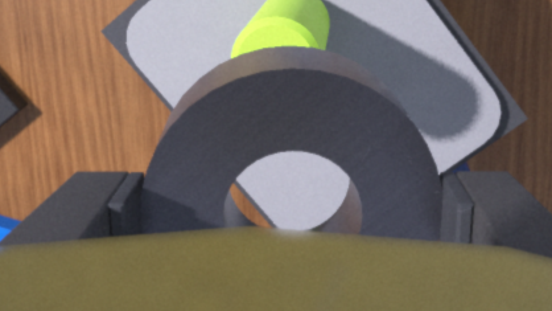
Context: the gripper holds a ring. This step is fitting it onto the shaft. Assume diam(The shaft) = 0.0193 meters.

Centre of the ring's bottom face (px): [289, 177]
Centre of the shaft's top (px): [275, 64]
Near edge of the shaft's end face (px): [287, 27]
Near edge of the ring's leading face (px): [331, 51]
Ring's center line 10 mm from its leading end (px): [291, 198]
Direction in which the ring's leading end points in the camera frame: [-0.05, -0.33, 0.94]
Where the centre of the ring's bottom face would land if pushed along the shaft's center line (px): [300, 127]
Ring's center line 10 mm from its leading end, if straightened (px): [284, 198]
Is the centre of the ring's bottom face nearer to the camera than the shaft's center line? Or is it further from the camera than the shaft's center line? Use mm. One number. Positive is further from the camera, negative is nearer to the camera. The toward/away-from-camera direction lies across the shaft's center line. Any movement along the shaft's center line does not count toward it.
11
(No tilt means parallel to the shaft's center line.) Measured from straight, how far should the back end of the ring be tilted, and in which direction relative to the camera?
2°, away from the camera
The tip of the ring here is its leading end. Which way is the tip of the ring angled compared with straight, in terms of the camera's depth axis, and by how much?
Away from the camera, 2°
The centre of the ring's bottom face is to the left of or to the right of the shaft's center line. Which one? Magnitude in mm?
9 mm right
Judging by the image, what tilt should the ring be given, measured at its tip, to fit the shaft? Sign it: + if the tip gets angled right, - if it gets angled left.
6°
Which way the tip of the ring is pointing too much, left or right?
It points too much to the left.
